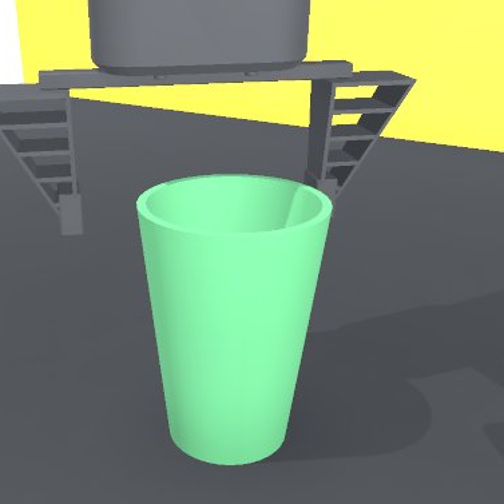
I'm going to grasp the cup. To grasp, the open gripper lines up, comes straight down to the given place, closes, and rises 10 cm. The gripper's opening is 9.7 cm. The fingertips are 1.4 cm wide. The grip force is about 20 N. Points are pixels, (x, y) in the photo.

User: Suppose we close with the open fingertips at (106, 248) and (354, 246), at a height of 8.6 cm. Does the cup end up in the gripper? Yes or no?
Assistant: Yes
